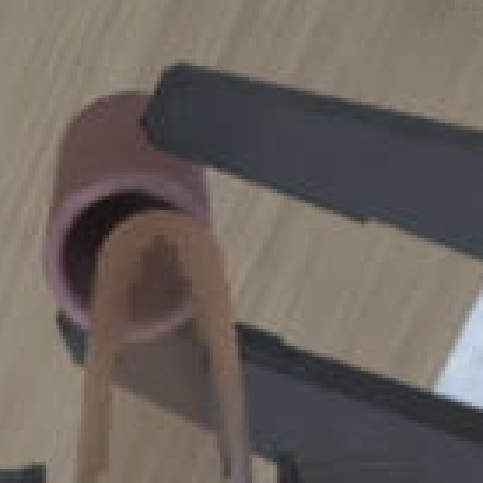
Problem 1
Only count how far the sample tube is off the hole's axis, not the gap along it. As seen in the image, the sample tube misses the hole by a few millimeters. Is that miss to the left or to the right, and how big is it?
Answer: To the right, 2.9 mm

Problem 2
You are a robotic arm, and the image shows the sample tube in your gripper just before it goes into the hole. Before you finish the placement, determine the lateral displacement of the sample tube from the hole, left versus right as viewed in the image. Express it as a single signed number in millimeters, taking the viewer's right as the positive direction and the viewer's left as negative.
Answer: +2.9 mm
